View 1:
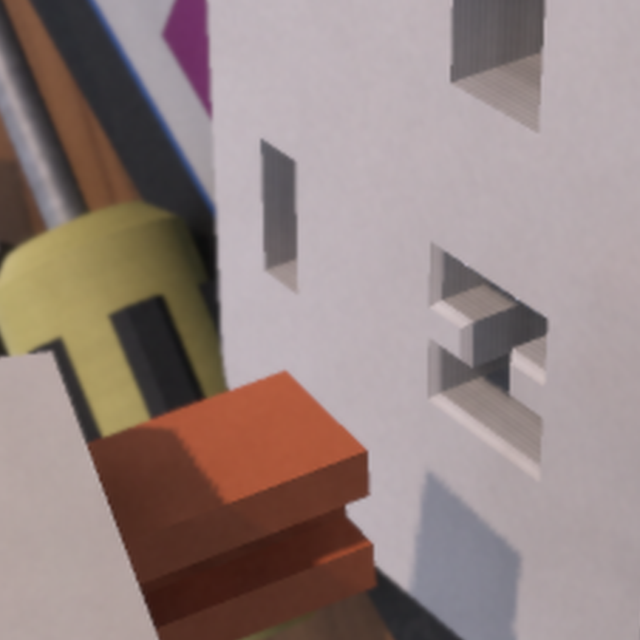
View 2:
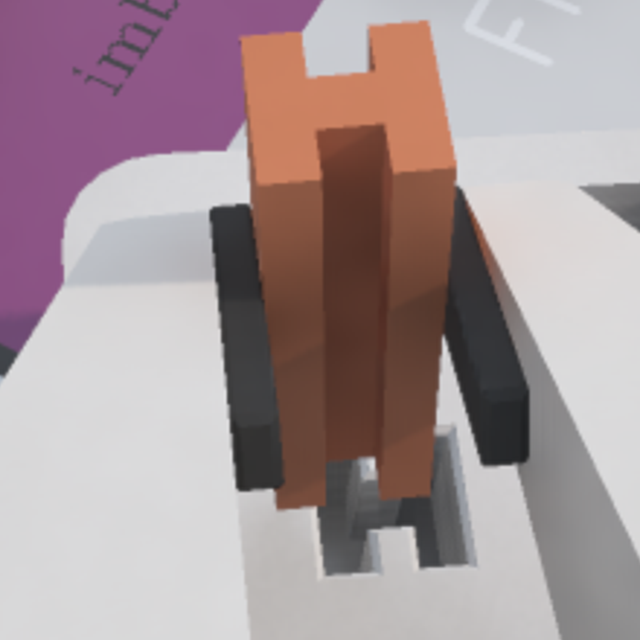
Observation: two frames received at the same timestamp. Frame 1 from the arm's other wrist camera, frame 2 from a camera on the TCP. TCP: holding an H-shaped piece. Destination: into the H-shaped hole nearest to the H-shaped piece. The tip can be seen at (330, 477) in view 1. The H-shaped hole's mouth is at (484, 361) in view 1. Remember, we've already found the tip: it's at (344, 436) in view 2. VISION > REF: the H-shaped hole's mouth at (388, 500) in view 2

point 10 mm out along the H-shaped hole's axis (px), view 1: (346, 414)
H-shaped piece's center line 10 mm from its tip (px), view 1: (181, 534)
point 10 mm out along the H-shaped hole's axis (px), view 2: (402, 439)
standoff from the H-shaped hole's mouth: 11 mm
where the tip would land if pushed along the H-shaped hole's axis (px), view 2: (332, 505)
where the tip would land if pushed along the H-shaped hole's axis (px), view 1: (482, 417)

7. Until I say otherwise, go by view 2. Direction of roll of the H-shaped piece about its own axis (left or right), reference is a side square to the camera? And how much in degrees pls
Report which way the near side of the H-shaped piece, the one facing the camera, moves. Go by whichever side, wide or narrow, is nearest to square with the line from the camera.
right, 6.9°

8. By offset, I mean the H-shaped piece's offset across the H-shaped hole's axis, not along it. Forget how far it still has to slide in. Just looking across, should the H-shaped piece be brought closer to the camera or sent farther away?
farther away

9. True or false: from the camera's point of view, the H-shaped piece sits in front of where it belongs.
True

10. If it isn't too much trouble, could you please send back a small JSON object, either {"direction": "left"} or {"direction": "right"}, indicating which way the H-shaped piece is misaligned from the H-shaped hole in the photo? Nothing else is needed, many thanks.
{"direction": "left"}

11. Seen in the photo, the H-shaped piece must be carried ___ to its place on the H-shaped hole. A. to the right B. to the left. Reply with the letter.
A

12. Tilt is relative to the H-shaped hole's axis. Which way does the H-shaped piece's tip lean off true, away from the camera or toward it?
Toward
